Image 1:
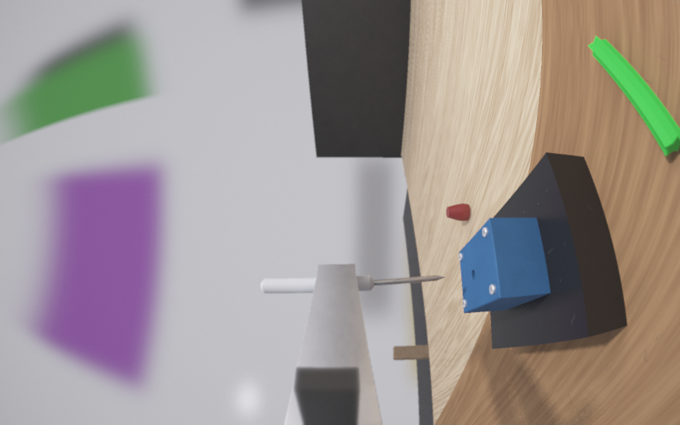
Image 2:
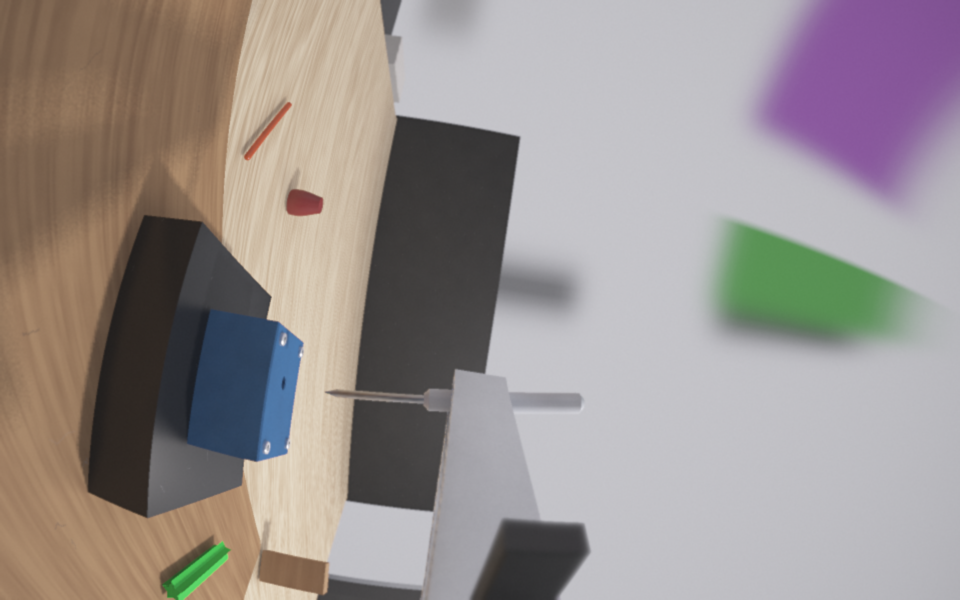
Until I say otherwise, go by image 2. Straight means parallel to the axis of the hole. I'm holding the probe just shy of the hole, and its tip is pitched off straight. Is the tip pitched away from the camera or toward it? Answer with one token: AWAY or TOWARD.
AWAY
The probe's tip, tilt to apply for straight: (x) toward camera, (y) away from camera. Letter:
x
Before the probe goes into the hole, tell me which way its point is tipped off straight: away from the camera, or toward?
Away
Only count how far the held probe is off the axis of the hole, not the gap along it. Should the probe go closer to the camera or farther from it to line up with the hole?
Farther
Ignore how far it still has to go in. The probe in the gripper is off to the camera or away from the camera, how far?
To the camera, 0.9 mm.
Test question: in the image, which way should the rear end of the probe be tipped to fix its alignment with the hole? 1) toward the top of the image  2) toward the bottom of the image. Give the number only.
2
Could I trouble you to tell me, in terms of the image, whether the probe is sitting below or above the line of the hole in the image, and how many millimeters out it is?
Below, 0.8 mm
